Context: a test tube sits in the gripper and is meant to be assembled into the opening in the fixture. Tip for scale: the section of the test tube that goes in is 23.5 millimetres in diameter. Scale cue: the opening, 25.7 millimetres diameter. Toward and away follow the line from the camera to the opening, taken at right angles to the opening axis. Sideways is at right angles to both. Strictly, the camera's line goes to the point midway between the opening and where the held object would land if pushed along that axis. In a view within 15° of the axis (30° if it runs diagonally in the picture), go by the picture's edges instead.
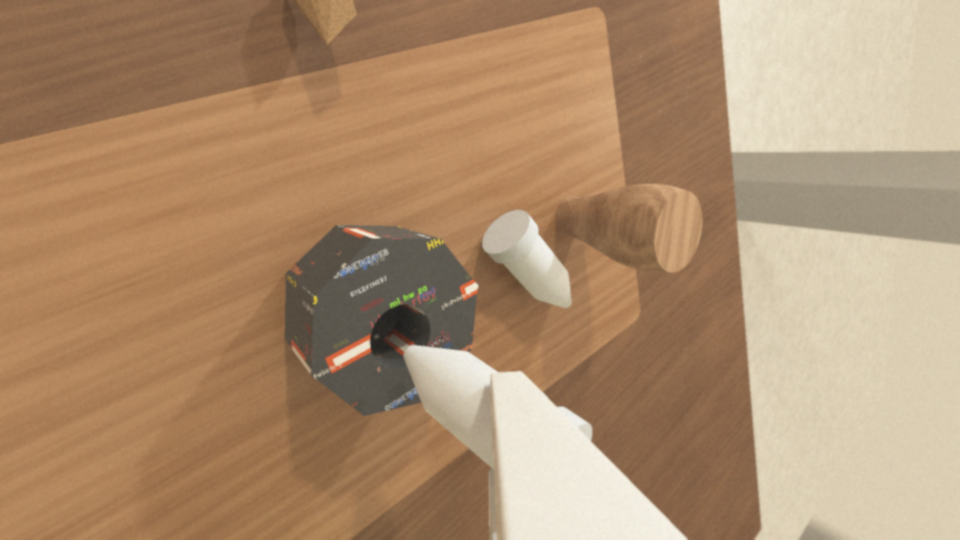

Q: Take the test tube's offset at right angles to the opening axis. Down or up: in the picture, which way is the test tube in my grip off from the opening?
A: down
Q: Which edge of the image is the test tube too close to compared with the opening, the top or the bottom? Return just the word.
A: bottom
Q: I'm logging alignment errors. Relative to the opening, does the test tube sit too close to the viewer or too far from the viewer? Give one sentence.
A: It sits too close to the viewer.
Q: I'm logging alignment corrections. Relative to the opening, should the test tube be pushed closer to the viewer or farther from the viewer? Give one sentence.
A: It should be pushed farther from the viewer.
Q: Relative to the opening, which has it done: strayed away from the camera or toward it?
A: toward
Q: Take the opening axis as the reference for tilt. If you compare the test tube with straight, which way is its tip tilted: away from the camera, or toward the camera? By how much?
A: Toward the camera, 17 degrees
